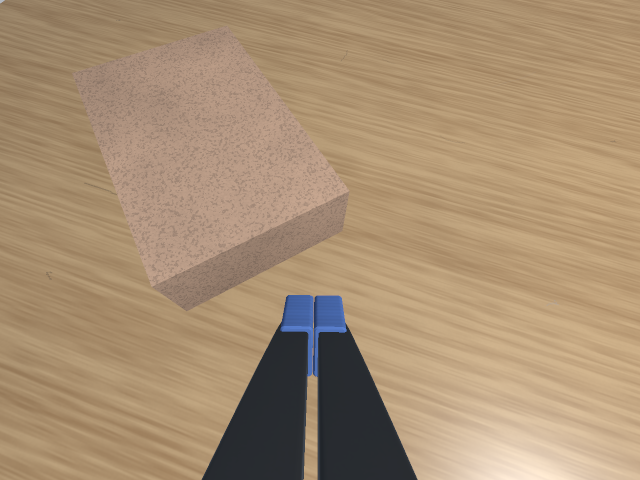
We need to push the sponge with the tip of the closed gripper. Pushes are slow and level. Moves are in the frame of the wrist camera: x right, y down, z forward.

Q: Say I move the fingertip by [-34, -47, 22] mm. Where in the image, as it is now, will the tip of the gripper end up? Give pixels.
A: [230, 185]

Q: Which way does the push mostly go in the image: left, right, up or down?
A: up

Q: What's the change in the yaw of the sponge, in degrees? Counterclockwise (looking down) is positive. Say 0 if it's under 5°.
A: 0
